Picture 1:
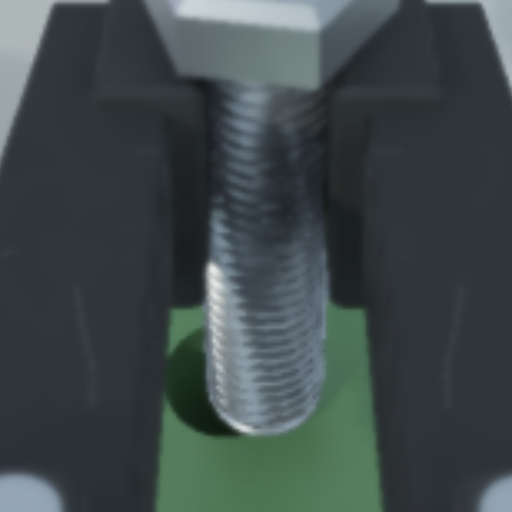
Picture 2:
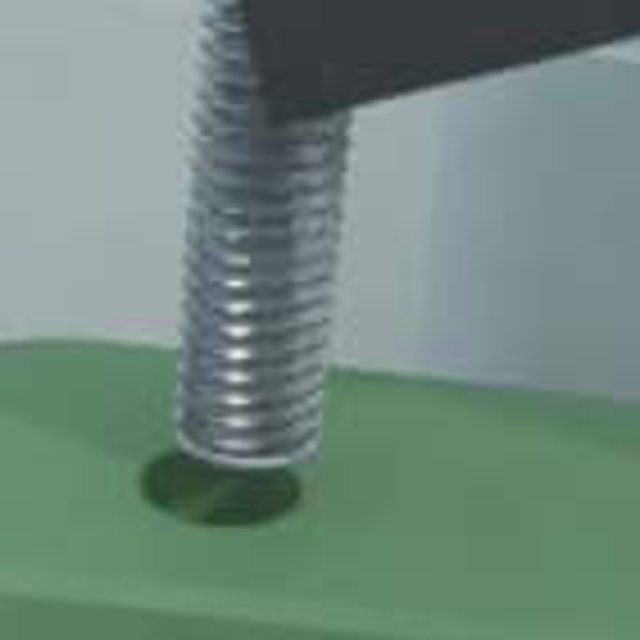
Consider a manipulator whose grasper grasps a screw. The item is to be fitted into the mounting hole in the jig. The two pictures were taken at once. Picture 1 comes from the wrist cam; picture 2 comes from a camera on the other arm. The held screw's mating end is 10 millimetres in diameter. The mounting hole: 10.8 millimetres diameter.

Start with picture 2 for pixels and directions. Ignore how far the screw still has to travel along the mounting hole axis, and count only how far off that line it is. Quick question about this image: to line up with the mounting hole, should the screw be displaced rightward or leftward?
It should be displaced leftward.

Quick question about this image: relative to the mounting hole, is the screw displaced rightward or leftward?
It's displaced rightward.

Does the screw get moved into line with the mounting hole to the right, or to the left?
left

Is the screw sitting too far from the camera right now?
Yes

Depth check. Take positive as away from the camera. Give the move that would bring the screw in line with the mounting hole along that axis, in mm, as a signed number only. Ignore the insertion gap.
-3.4

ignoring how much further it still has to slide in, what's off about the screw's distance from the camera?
it's too far
